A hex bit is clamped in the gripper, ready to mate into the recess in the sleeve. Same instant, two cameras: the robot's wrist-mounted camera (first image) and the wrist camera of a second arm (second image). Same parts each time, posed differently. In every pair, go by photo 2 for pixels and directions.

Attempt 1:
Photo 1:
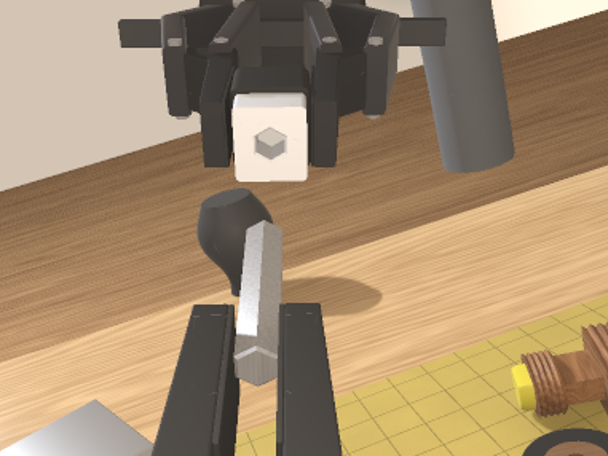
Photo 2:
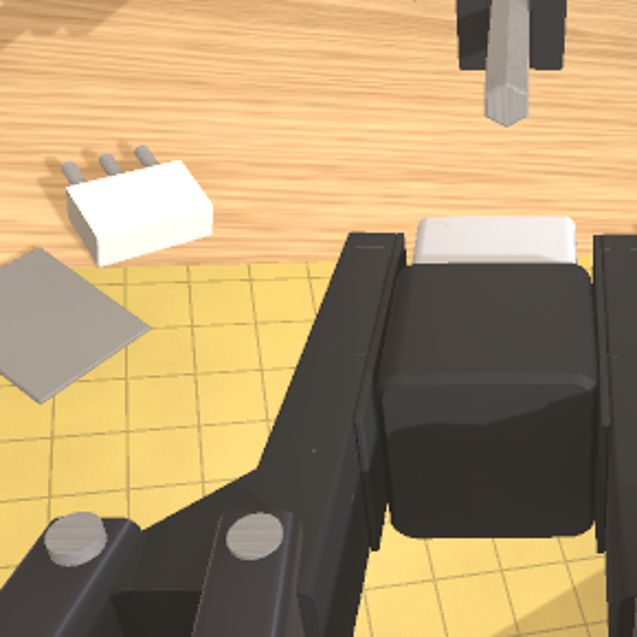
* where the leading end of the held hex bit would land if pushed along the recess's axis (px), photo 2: [498, 285]

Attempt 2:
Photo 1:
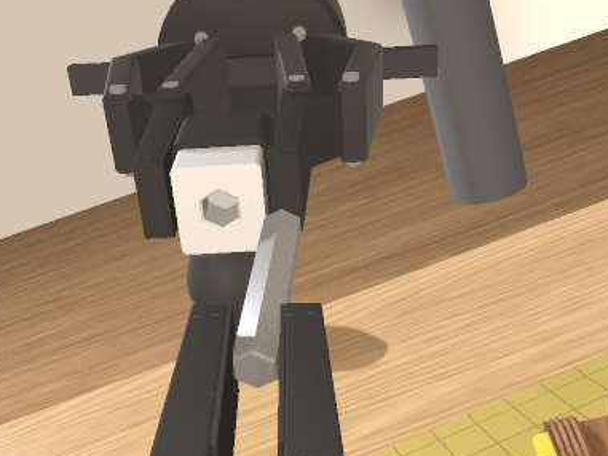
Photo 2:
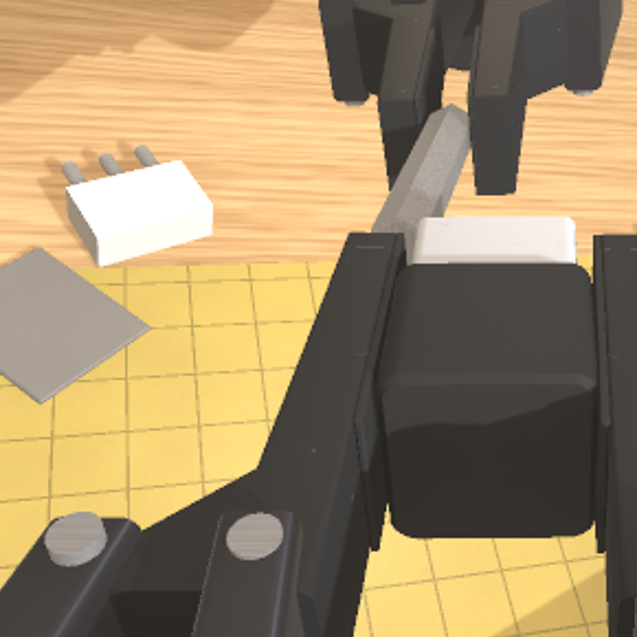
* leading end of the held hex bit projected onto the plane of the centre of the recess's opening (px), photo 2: [390, 286]

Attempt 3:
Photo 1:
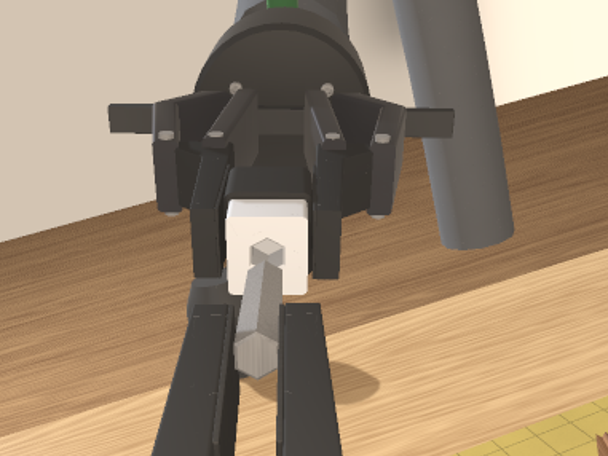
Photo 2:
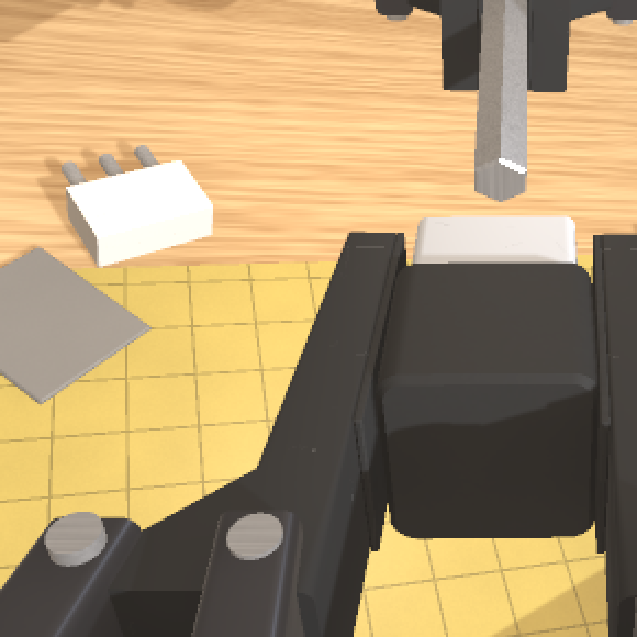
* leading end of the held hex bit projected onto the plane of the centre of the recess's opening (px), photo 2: [496, 259]

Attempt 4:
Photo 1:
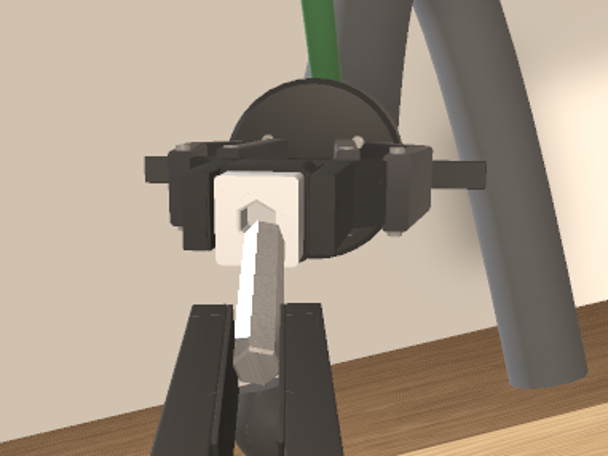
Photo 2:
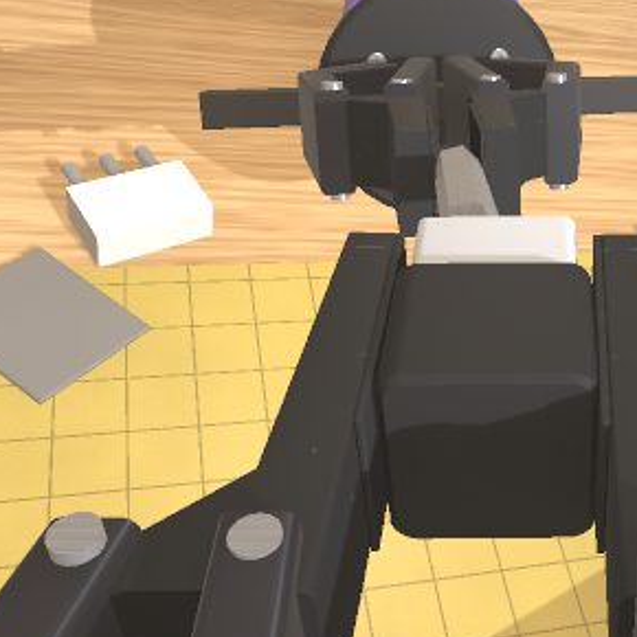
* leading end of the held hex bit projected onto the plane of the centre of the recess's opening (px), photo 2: [465, 290]
